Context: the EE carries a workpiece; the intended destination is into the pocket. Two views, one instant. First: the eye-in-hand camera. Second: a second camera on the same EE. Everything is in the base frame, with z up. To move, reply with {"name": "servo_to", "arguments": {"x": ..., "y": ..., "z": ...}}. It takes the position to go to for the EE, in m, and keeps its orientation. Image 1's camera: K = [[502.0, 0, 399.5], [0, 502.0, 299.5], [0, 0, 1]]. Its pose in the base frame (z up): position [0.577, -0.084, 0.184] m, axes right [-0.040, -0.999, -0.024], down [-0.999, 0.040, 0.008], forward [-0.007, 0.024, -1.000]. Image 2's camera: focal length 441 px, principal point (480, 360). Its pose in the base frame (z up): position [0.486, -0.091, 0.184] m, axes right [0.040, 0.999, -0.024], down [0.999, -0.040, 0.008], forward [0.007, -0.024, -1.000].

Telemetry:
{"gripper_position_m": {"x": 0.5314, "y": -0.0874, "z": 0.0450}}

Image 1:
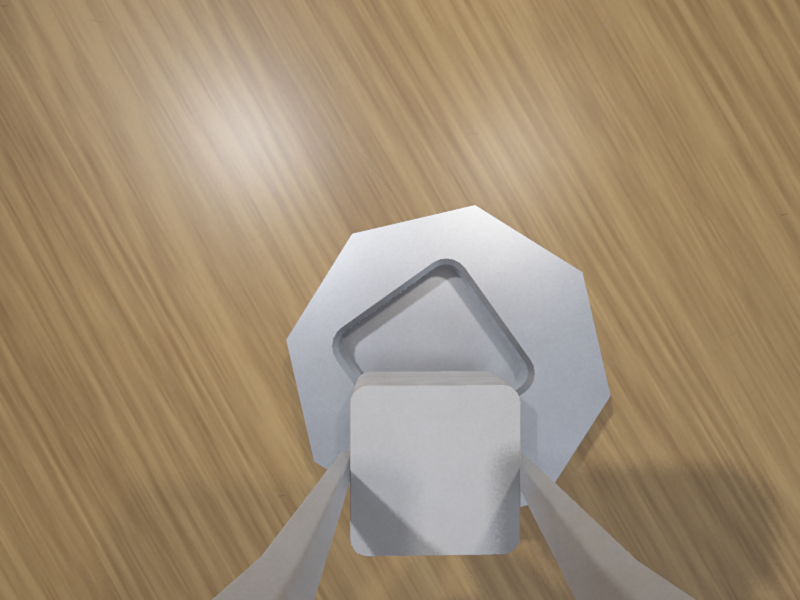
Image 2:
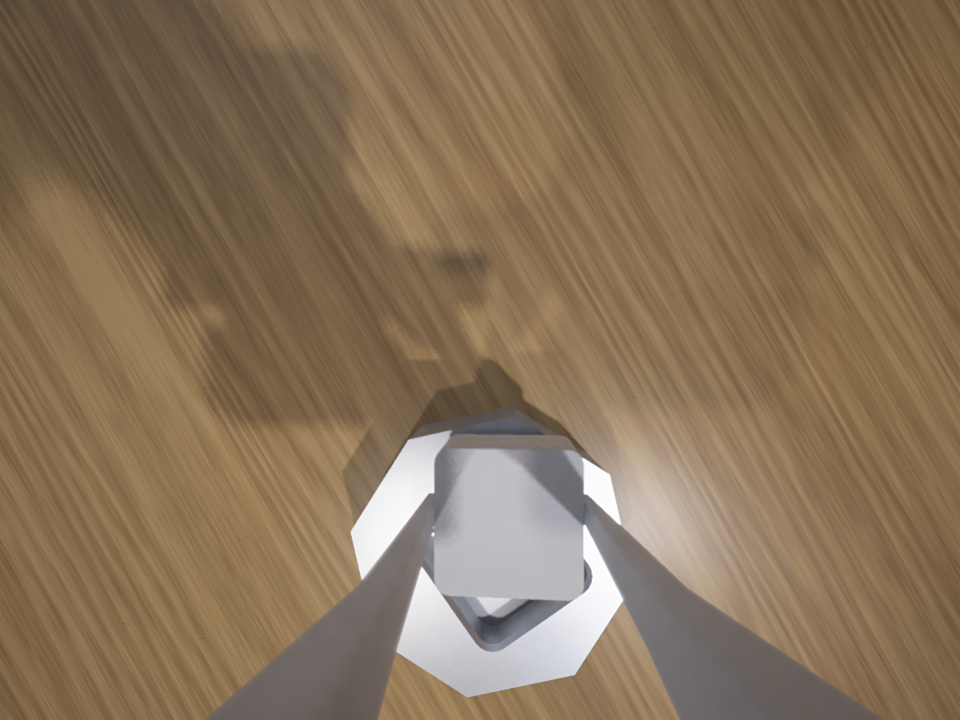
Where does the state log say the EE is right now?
{"x": 0.5314, "y": -0.0874, "z": 0.0450}
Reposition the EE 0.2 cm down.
{"name": "servo_to", "arguments": {"x": 0.5314, "y": -0.0874, "z": 0.0430}}
